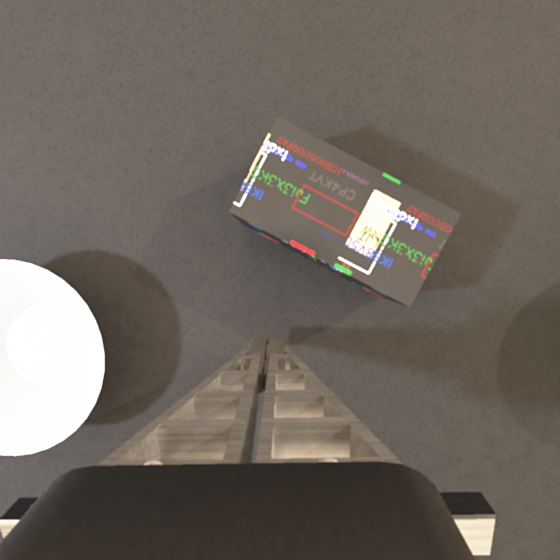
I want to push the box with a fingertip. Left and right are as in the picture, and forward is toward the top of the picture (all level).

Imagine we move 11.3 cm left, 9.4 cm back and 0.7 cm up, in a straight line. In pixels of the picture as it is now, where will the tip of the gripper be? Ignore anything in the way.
[35, 539]

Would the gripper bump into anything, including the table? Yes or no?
No
